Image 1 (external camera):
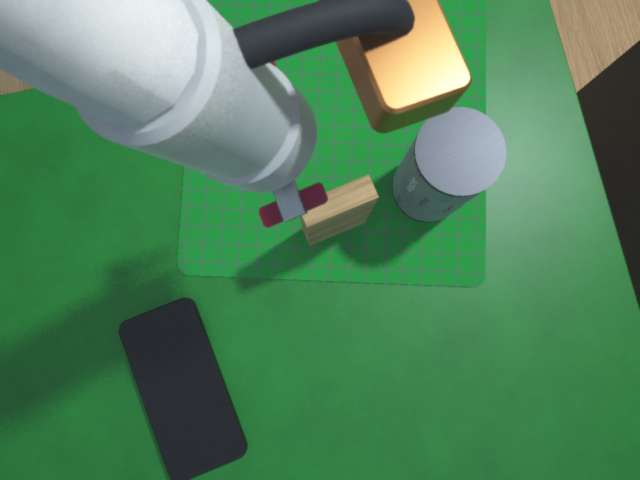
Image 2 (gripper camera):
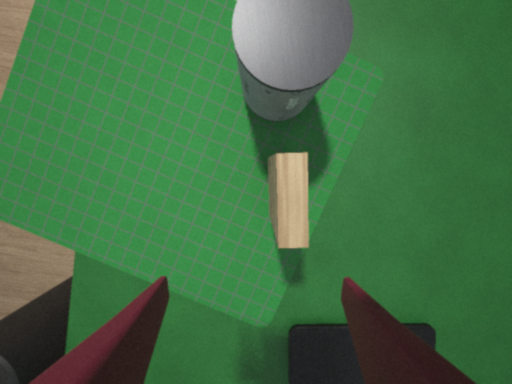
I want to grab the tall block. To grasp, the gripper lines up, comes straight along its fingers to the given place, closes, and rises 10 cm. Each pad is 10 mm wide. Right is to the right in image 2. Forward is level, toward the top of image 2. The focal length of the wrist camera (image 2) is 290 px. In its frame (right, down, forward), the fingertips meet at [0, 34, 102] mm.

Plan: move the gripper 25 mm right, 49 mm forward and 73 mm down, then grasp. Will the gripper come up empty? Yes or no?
No

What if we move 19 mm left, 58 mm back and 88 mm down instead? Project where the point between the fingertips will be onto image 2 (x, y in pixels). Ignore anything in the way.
[227, 314]

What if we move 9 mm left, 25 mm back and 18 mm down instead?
[233, 326]

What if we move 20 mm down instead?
[255, 267]

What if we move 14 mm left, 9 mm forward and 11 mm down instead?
[219, 253]
